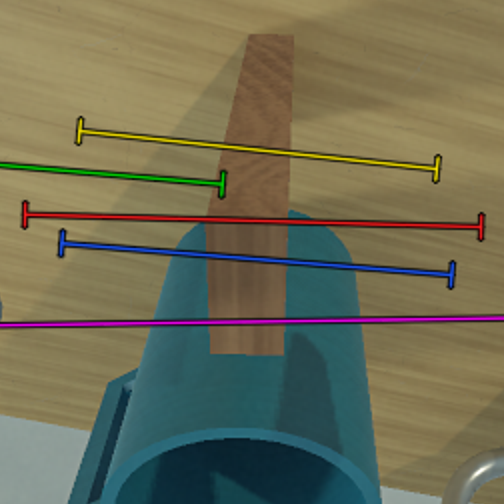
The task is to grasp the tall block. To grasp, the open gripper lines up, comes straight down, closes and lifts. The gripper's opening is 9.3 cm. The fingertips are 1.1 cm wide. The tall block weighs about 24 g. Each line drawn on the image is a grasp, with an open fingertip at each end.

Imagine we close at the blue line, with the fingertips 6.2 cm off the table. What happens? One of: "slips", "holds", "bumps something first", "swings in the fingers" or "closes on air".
holds
